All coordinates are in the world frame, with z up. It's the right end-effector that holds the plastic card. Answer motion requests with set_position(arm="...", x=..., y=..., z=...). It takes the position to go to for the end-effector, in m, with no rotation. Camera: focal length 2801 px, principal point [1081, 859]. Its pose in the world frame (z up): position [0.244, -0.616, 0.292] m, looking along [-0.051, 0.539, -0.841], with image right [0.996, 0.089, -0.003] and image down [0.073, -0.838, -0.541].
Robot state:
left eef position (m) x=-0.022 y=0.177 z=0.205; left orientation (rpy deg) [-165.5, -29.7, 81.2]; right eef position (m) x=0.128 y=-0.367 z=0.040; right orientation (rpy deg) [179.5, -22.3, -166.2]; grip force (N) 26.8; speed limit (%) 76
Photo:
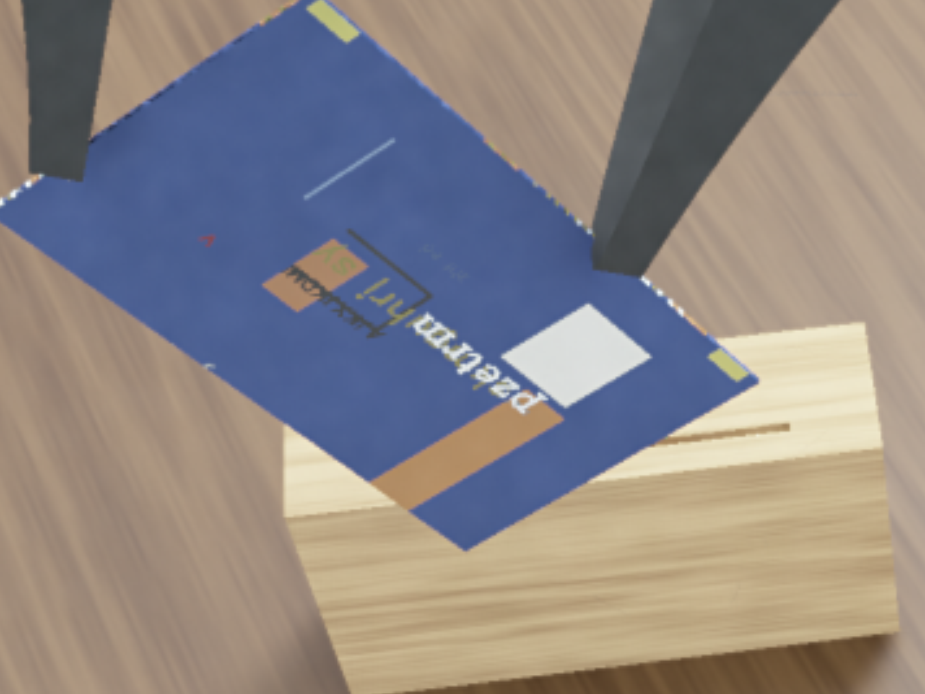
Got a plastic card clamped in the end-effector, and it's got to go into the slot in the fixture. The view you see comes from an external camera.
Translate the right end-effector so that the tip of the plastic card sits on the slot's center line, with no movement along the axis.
set_position(arm="right", x=0.122, y=-0.350, z=0.040)

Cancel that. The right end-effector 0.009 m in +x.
set_position(arm="right", x=0.137, y=-0.367, z=0.040)
